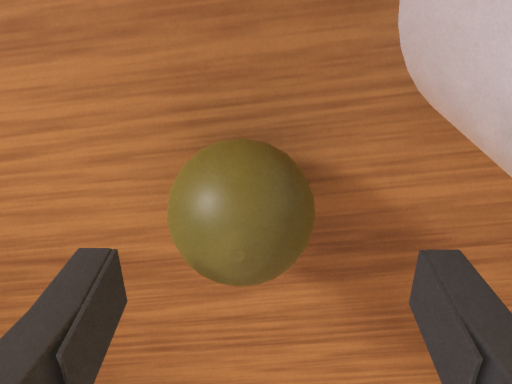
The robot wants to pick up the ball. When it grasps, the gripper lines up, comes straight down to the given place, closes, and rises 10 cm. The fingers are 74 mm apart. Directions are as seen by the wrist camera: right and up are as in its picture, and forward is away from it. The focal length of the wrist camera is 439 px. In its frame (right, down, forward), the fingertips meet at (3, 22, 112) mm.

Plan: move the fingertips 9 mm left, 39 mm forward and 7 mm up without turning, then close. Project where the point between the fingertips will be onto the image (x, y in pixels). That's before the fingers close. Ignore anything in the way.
(238, 233)

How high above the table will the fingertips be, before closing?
16 mm

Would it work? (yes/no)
yes
